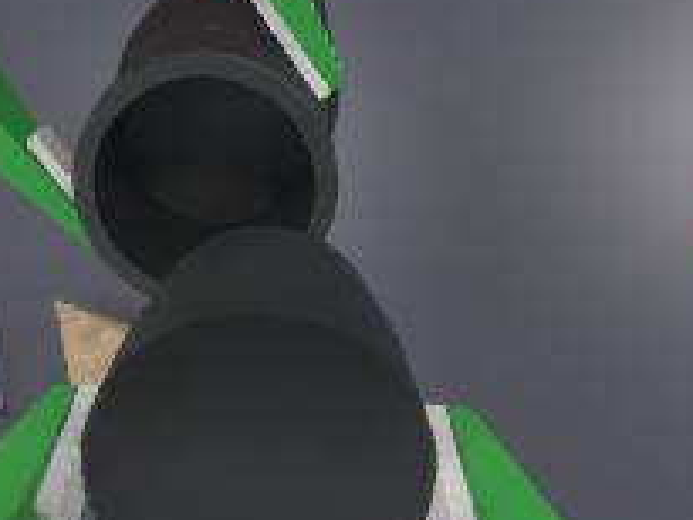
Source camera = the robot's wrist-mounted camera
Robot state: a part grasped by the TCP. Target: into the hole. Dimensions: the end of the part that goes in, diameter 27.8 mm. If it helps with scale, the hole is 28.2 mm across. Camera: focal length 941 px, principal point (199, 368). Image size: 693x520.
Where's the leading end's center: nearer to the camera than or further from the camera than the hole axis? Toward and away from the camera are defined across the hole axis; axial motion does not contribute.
further
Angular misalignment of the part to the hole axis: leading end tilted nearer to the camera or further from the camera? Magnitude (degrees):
0°
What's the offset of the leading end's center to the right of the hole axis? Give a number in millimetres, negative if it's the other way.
9.3
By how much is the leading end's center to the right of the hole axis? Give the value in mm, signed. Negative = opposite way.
9.3
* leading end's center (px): (263, 330)
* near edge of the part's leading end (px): (281, 227)
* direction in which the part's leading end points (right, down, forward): [0.08, -0.48, 0.87]
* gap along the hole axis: 23.7 mm
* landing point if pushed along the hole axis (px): (268, 248)
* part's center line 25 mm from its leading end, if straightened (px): (256, 464)
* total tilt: 0°
